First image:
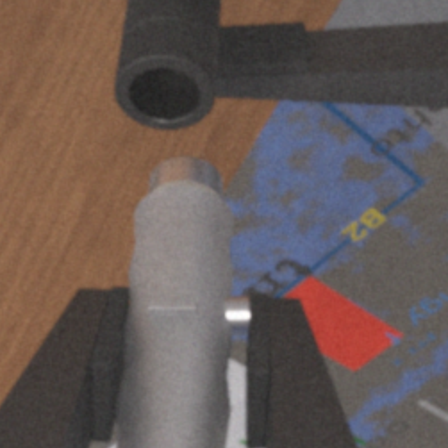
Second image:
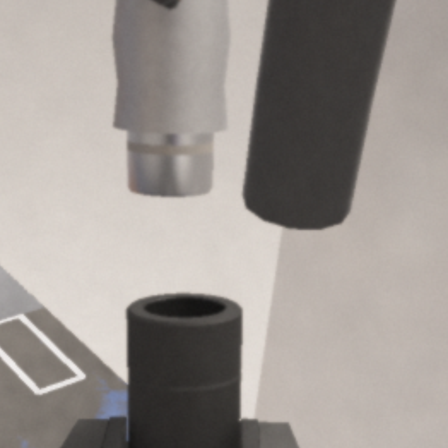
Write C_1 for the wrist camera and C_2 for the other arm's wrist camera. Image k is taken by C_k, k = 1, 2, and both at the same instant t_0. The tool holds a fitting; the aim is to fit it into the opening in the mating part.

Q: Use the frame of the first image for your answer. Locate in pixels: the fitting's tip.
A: (186, 180)

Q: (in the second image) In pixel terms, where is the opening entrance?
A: (184, 306)

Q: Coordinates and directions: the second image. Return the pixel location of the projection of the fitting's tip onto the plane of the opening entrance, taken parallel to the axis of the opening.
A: (170, 315)

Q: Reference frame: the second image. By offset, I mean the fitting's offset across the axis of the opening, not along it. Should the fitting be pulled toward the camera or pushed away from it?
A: pushed

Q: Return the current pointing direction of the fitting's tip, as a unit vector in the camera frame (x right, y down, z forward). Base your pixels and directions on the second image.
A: [-0.02, 0.94, 0.35]

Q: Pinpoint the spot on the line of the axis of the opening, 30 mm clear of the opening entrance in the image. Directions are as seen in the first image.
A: (148, 246)

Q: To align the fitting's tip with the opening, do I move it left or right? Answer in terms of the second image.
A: right

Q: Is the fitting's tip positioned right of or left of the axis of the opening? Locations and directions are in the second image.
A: left

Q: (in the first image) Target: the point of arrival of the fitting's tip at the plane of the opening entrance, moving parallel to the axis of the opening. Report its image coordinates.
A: (192, 103)

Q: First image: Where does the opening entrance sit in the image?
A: (164, 95)

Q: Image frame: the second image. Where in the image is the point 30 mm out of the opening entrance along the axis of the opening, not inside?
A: (185, 73)

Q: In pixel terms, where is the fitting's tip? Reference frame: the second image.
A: (169, 190)

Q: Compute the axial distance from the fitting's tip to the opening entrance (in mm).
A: 16.2 mm

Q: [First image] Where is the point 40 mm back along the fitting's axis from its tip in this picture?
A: (172, 420)

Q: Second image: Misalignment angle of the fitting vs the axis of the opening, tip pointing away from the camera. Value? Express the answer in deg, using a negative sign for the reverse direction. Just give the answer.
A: 1.3

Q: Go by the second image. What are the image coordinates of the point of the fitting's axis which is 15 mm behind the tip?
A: (171, 64)

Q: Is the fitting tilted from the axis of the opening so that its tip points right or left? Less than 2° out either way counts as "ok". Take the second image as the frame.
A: ok

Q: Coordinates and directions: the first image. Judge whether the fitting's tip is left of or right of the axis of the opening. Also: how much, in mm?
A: right, 4.5 mm

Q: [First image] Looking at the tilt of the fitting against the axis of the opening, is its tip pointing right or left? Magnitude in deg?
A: left, 1.1°
